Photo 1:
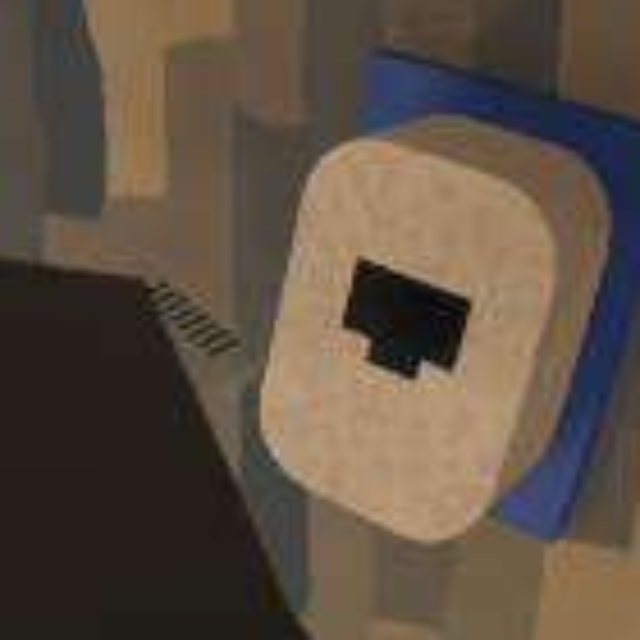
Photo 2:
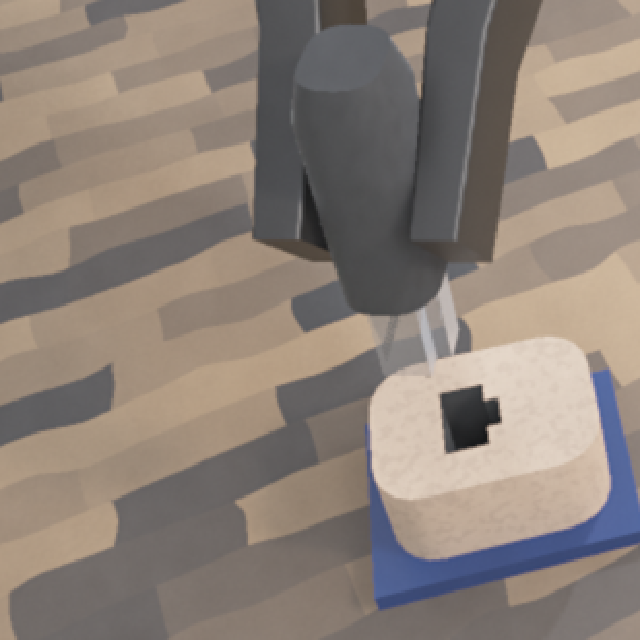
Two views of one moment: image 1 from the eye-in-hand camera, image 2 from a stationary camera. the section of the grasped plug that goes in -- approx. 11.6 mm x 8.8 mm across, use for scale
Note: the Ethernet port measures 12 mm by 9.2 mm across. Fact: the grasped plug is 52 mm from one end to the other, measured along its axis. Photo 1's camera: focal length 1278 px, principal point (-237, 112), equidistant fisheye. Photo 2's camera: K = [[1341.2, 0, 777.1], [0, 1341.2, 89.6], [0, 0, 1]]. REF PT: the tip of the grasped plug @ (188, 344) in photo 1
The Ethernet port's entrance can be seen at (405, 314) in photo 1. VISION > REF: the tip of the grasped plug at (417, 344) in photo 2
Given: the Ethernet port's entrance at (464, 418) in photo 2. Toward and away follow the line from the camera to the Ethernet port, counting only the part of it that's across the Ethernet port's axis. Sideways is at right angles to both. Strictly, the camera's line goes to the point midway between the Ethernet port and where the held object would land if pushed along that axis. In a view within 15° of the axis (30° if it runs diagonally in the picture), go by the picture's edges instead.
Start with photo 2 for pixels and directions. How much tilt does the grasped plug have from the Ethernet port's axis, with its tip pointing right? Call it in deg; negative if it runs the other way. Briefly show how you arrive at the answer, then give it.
Tip at (417, 344)
50 mm back along its center line: (346, 68)
If it were straight, that would be at (332, 70)
The difference has a component of 13.7 px right
At about 8.97 px/mm, that's 13.7 / 8.97 = 1.5 mm
Its back end leans asin(1.5 / 50) = 2° that way, so its tip points left
=> -2
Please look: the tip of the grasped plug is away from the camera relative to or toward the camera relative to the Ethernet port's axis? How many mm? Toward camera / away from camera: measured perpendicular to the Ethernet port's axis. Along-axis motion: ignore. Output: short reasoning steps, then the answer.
Photo 2: tip at (417, 344), Ethernet port at (464, 418)
Photo 1: tip at (188, 344), Ethernet port at (405, 314)
Let g be the gap along the axis, d the offset away from photo 2's camera, and s the offset to the right in photo 2
s ≈ -3.4 mm
In photo 2 it looks 11.9 mm out along the axis: 0.62 g + 0.79 d + 0.01 s = 11.9
In photo 1 it looks 15.1 mm out along the axis: 0.49 g - 0.67 d + 0.56 s = 15.1
Solving: g = 26.7 mm, d = -5.9 mm
=> Toward, 5.9 mm
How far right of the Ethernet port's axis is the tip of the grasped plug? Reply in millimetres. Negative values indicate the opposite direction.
-3.4
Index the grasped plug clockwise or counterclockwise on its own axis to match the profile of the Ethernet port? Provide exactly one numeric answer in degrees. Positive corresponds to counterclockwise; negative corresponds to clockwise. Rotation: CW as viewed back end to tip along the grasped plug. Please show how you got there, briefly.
Across its tip, its midline runs from (385, 343) to (448, 344)
Matched to the Ethernet port, that would run from (384, 350) to (448, 337)
So it's rolled about 16° clockwise
=> 16
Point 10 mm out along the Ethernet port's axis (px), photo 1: (354, 345)
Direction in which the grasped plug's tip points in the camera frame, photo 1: [0.80, -0.16, 0.58]
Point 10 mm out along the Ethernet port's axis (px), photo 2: (452, 379)
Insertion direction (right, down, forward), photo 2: [0.02, 0.76, 0.65]
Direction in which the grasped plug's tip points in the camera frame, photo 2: [-0.01, 0.77, 0.64]
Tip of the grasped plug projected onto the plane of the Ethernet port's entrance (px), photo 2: (451, 454)
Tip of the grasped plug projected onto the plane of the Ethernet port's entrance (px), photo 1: (353, 265)
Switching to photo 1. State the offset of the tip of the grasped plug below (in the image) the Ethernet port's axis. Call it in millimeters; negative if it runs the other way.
-6.2
